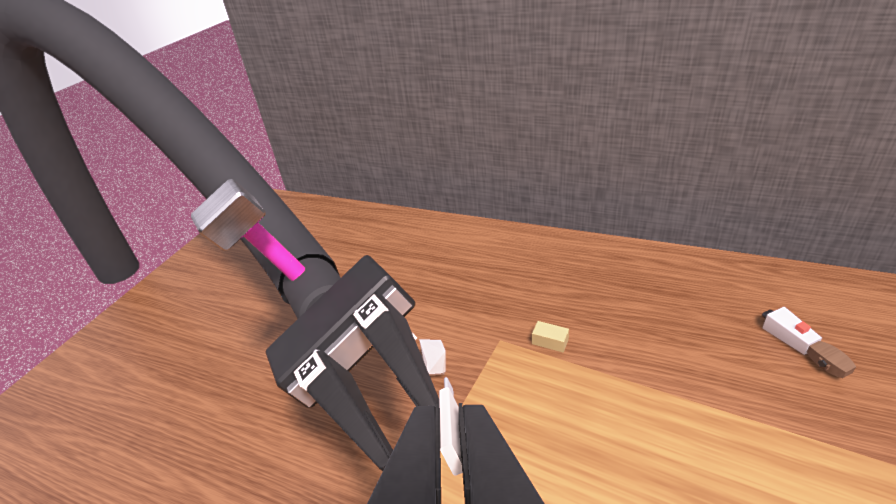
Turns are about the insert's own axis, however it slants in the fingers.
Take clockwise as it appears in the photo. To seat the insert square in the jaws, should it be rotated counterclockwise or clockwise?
clockwise
